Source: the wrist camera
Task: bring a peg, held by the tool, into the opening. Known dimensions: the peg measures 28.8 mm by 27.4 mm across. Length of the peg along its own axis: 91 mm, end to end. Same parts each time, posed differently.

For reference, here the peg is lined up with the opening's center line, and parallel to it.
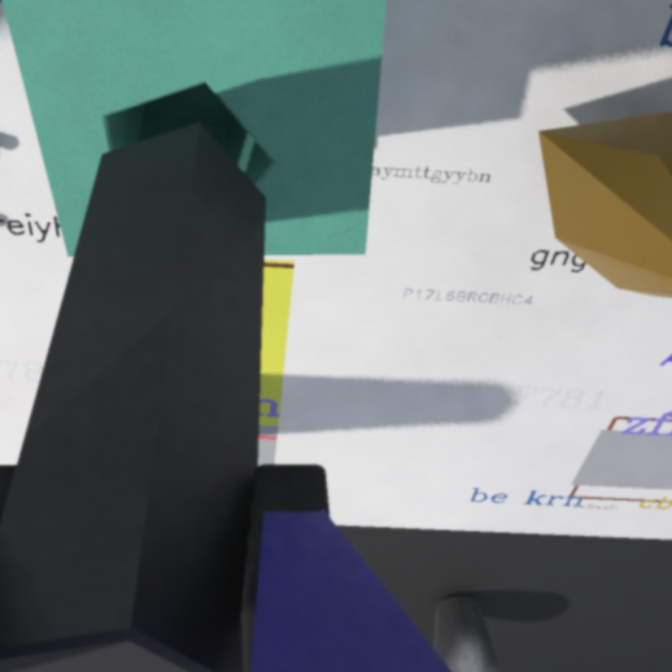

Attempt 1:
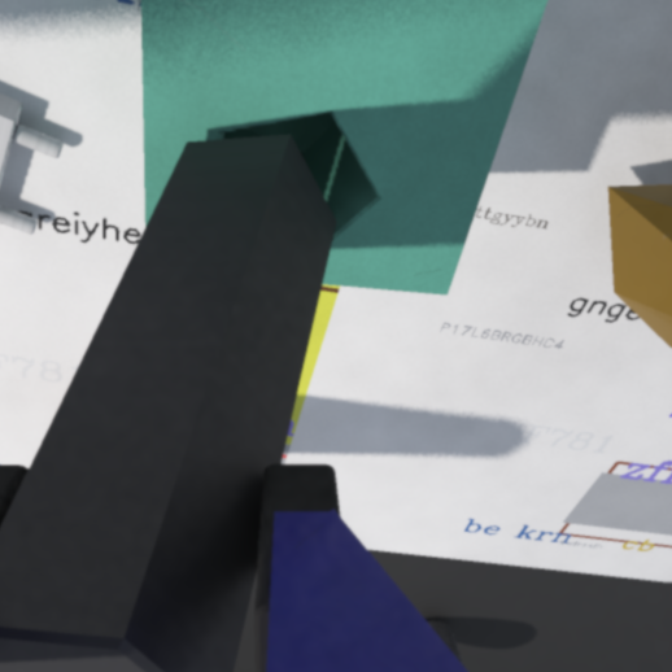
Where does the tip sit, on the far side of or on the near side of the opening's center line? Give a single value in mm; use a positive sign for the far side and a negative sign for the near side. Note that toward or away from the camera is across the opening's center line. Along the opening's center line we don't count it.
-1.0

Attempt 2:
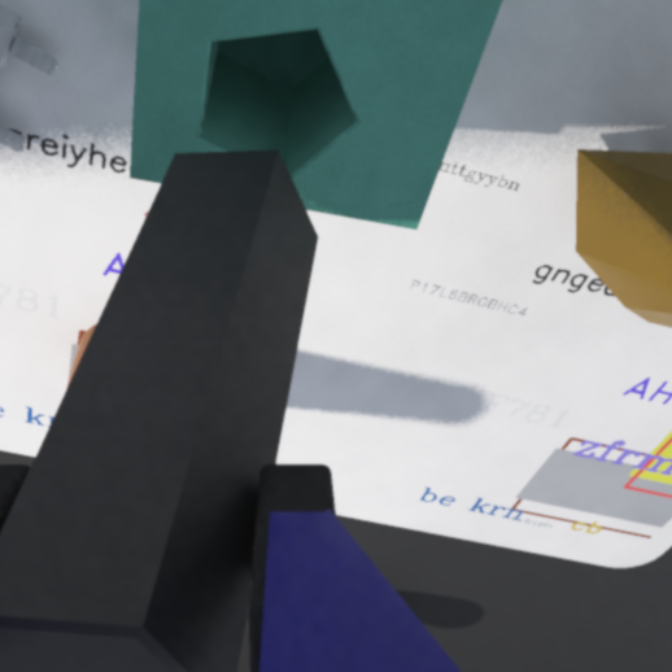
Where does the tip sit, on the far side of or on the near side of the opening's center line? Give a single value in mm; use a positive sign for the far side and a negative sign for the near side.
9.4

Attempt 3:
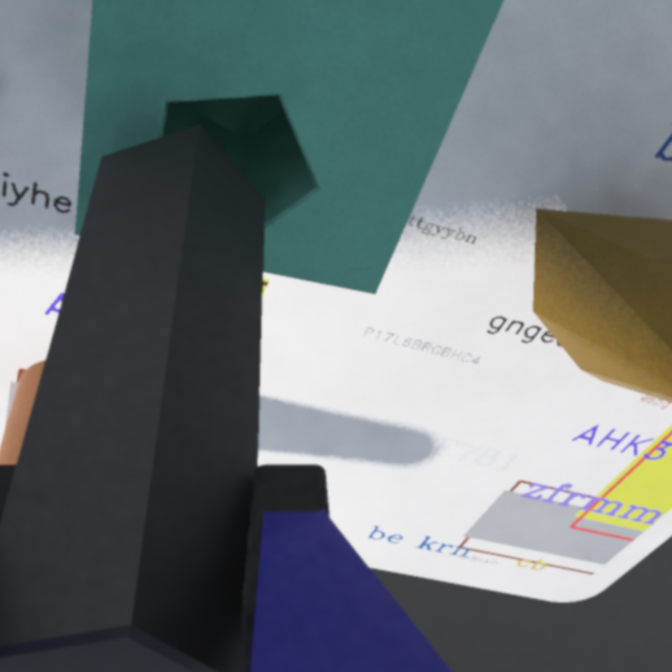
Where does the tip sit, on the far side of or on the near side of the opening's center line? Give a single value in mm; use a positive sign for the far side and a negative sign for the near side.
3.9

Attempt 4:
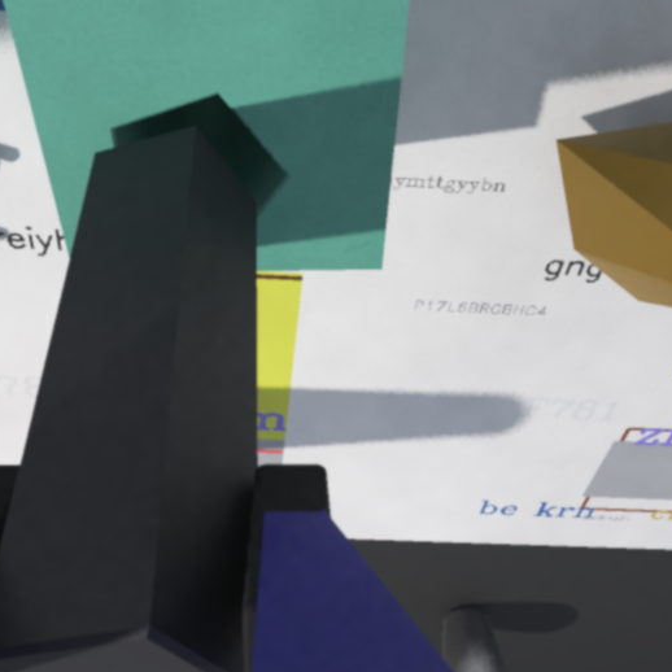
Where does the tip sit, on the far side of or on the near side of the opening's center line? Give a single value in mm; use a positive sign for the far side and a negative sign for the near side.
2.9

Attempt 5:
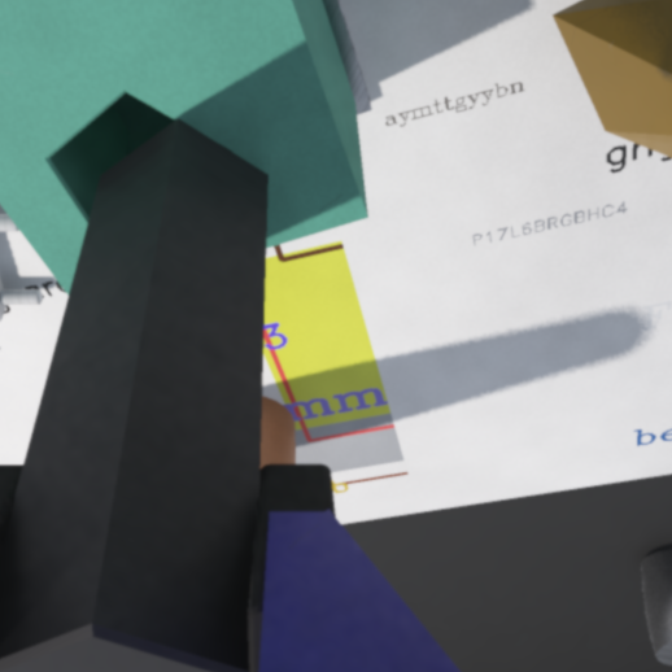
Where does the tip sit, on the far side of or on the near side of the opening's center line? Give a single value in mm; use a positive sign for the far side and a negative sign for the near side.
0.9

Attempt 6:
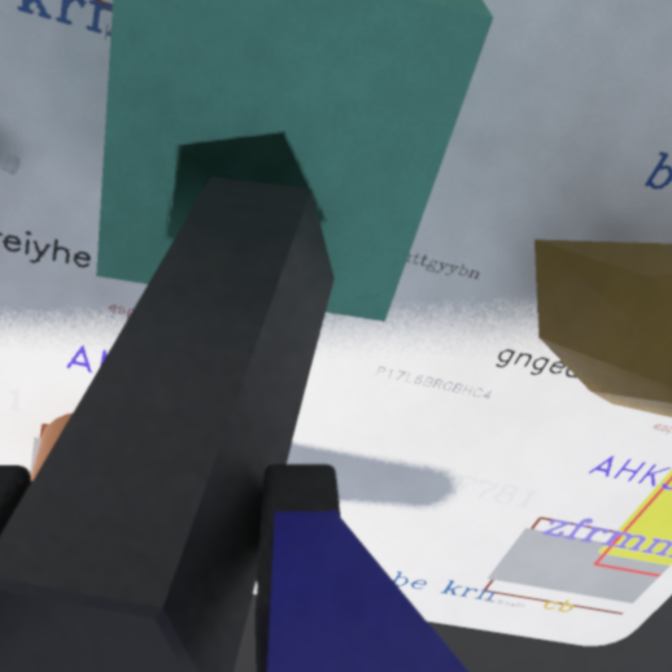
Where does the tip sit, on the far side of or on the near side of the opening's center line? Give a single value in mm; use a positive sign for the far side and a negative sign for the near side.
2.5

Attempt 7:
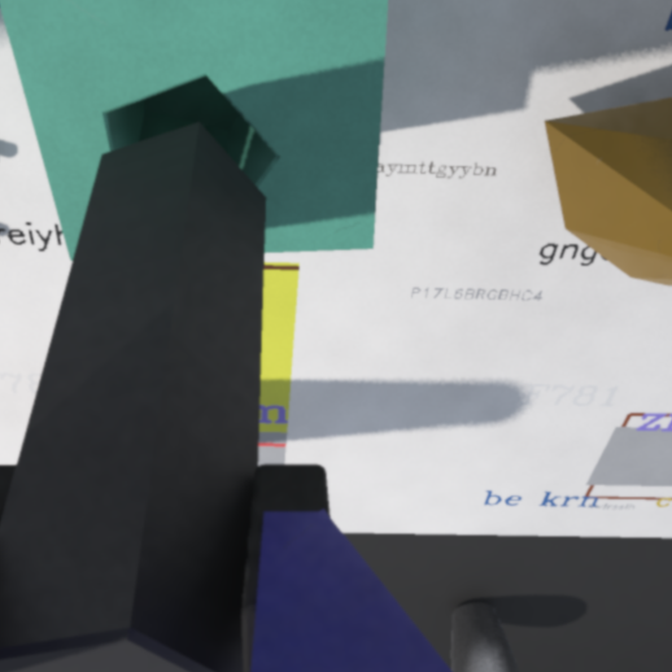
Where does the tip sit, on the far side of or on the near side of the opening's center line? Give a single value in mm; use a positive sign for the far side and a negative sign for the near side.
2.3
